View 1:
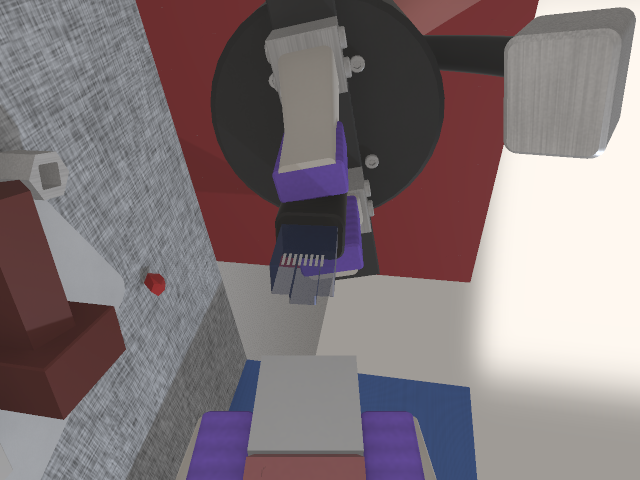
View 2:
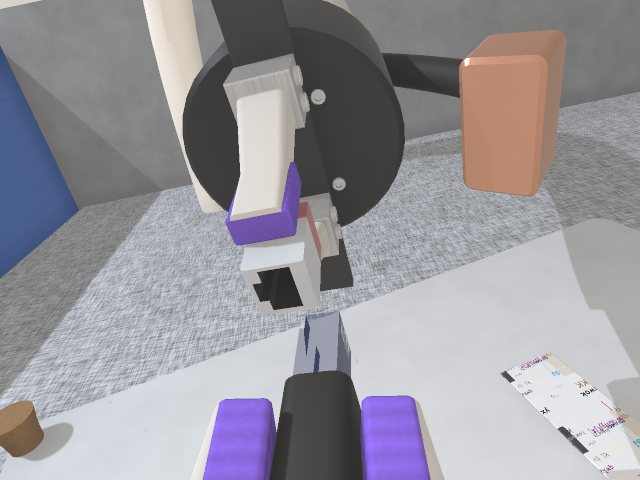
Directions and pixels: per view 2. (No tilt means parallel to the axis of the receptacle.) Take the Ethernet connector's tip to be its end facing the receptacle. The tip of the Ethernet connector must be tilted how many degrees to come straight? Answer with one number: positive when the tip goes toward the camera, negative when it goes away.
+3°
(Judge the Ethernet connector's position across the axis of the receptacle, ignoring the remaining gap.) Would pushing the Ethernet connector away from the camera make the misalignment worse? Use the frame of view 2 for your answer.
No
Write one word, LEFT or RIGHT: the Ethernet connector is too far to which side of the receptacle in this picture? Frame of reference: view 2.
RIGHT
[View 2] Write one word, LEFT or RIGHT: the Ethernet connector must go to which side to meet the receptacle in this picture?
LEFT
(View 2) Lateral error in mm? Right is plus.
11 mm
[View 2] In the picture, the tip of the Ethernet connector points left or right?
right
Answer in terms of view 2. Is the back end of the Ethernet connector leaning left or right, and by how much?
Left, 3°
